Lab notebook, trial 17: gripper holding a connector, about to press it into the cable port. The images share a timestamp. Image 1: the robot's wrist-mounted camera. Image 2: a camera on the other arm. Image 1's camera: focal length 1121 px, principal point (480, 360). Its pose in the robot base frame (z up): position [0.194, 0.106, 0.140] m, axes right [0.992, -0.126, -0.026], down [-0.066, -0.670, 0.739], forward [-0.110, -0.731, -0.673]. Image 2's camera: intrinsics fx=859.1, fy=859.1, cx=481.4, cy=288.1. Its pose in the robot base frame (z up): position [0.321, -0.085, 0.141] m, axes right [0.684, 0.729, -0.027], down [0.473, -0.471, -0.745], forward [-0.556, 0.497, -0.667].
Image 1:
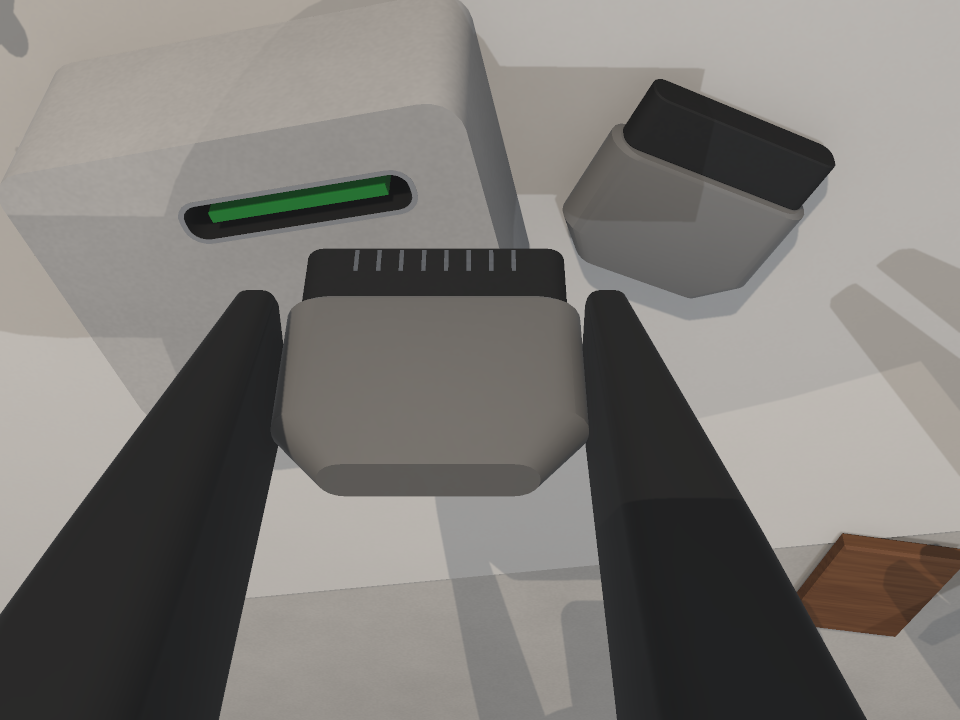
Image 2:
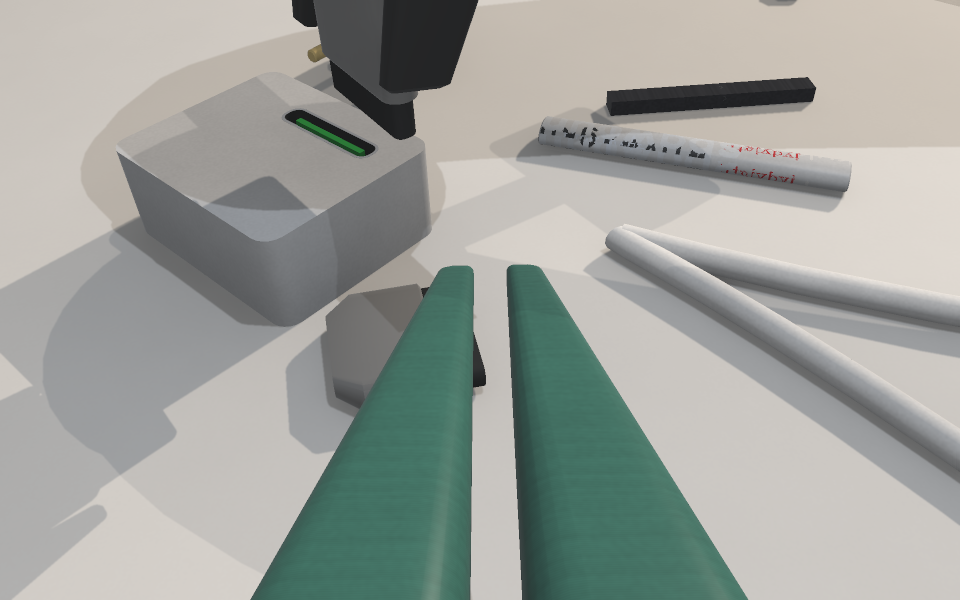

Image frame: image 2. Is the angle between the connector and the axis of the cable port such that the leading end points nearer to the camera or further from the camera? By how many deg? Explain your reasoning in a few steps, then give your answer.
If it were straight, the connector would be seen about 60° from end-on
It's seen about 59° from end-on
Its tail end leans 60 - 59 = 1° nearer to the camera, so its leading end points further from the camera
Final answer: further, 1°

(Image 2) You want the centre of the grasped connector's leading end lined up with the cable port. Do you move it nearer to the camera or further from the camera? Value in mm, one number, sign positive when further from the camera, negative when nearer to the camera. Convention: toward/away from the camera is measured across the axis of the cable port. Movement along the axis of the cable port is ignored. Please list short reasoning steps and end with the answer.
Image 2: leading end at (373, 108), cable port at (328, 132)
Image 1: leading end at (436, 263), cable port at (296, 208)
Let g be the gap along the axis, d the offset away from image 2's camera, and s the offset to the right in image 2
s ≈ 11.4 mm
In image 2 it looks 3.9 mm out along the axis: 0.86 g + 0.51 d - 0.02 s = 3.9
In image 1 it looks 17.6 mm across the axis (right is positive): -0.99 d + 0.16 s = 17.6
Solving: g = 14.3 mm, d = -15.9 mm
Final answer: 15.9

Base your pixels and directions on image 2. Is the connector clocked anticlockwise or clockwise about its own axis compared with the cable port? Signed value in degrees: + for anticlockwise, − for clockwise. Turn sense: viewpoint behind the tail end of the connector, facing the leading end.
-13

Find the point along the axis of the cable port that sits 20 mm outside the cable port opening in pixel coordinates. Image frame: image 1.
(274, 315)

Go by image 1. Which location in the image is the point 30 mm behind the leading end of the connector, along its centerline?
(428, 466)

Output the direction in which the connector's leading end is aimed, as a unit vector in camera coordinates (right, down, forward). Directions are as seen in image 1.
[0.00, -0.75, 0.66]

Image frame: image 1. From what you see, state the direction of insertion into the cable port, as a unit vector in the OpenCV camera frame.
[0.03, -0.74, 0.67]

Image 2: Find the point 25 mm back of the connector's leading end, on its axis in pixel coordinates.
(359, 6)

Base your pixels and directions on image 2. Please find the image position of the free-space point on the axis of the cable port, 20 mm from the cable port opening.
(316, 59)

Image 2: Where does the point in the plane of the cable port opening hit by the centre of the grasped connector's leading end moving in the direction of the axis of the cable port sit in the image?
(380, 160)

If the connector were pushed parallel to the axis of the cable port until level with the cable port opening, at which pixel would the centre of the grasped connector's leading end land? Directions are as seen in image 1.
(441, 189)

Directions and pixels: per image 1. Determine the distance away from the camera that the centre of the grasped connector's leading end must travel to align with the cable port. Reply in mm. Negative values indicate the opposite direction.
7.0

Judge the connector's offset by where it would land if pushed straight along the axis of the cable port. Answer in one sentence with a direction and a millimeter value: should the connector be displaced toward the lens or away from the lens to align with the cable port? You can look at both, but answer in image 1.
It should be displaced 7.0 mm away from the lens.
